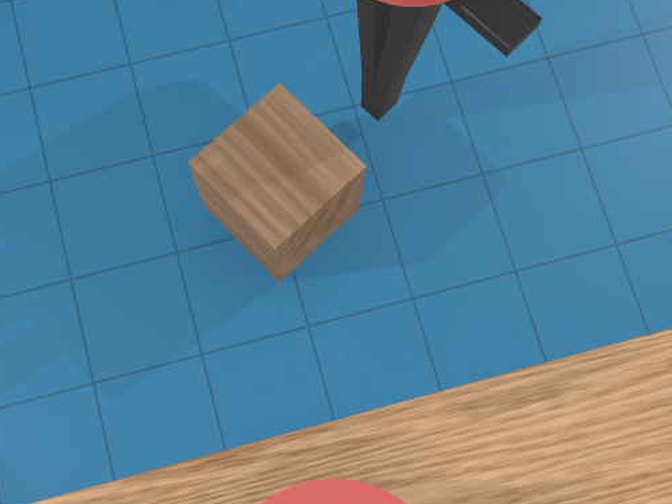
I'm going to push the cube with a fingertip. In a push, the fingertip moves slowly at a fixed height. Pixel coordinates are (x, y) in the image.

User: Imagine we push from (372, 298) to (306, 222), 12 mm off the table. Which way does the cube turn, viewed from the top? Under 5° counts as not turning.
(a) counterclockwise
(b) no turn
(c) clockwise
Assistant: b
